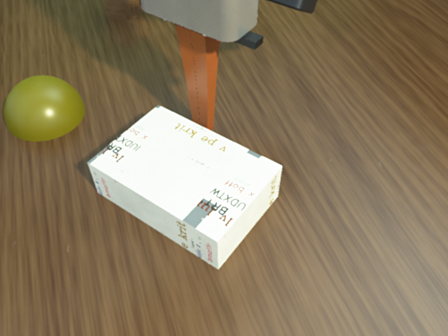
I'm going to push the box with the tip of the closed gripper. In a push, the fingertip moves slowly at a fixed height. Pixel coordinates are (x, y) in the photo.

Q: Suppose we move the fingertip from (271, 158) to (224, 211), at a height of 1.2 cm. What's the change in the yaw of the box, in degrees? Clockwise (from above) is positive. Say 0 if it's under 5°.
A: 31
